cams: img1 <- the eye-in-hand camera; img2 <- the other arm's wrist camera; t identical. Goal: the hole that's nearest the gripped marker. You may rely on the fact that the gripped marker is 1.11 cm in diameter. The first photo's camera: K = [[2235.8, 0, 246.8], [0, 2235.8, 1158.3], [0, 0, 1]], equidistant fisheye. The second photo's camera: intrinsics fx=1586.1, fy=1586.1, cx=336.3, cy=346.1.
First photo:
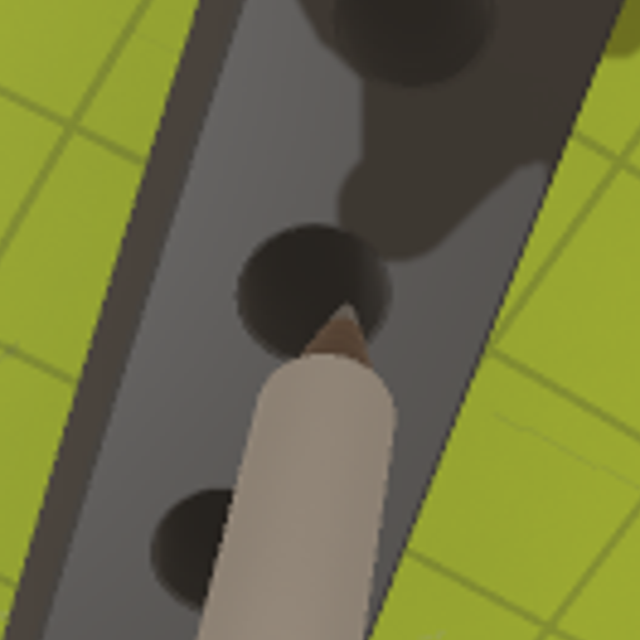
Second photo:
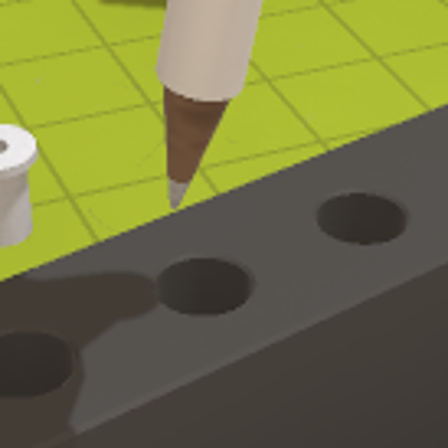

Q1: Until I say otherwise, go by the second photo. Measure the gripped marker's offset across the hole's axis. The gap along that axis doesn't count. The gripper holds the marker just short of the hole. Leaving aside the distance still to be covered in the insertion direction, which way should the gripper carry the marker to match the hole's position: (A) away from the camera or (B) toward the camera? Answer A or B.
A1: A
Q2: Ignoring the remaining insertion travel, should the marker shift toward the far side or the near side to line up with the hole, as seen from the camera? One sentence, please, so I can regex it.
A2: It should shift toward the far side.
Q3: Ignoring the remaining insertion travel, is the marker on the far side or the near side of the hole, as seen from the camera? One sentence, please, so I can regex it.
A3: It is on the near side.
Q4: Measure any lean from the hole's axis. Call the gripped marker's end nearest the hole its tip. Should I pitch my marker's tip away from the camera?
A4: No.
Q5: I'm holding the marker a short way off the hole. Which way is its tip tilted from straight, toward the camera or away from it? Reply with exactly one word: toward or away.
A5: away
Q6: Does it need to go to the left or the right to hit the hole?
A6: right
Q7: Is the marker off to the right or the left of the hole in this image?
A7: The left
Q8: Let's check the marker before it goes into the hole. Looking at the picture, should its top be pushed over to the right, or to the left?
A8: Left
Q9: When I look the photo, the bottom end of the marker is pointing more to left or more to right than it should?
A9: left
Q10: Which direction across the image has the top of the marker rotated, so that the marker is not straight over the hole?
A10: Right
